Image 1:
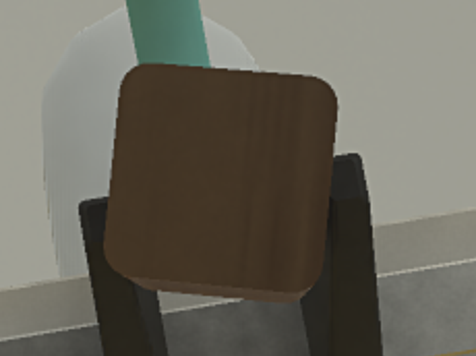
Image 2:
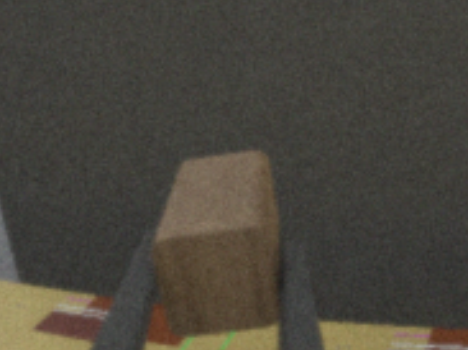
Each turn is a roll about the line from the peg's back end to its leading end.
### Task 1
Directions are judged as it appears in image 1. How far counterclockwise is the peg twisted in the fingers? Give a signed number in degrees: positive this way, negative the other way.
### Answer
-16
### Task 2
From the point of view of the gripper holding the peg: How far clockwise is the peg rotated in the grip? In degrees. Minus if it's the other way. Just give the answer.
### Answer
-16
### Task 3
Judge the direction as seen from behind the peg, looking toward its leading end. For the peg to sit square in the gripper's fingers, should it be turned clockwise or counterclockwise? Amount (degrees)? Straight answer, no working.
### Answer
16° clockwise
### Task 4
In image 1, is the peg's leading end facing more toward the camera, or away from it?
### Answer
toward
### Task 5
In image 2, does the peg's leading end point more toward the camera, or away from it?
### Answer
away
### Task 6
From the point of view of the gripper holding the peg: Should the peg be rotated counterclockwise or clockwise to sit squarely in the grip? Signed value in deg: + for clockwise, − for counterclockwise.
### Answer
16
